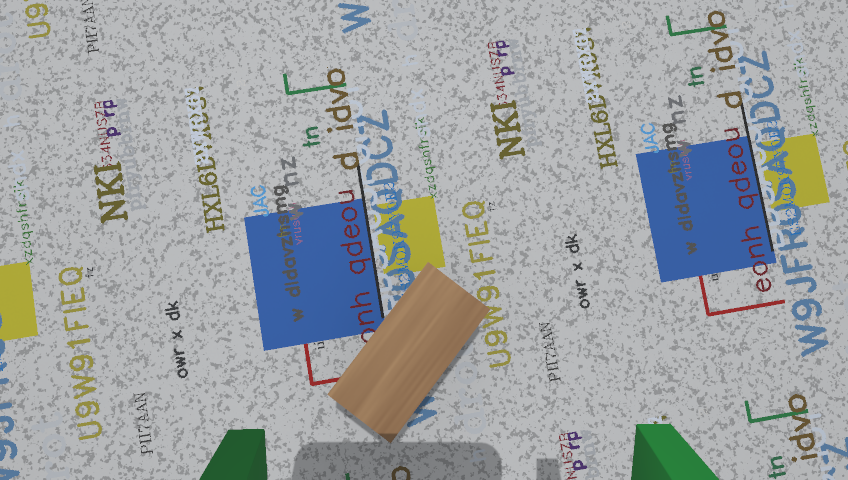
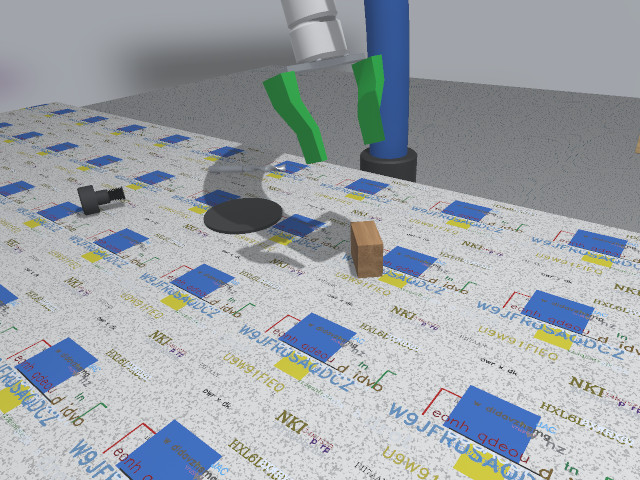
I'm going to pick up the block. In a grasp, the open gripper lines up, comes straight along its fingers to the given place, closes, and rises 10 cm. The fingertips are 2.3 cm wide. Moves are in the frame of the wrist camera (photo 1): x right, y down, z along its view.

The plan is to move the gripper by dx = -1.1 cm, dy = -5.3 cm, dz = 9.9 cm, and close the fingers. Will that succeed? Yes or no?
No

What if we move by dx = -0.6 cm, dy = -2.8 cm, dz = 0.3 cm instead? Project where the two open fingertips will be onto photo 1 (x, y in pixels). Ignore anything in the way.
(238, 334) and (594, 331)

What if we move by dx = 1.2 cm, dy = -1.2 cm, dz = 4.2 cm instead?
(353, 376) and (629, 374)
